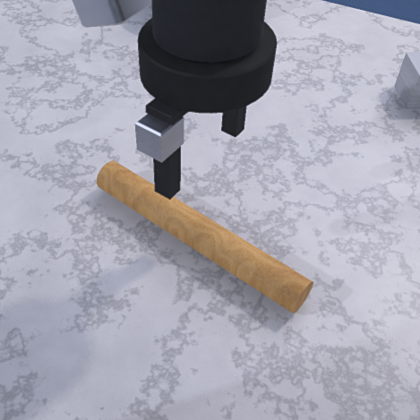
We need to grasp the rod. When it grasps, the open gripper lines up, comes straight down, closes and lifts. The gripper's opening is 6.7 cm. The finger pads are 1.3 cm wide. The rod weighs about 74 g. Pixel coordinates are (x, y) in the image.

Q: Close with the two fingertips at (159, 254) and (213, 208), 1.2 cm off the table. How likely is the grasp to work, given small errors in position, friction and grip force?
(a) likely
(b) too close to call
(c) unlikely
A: a
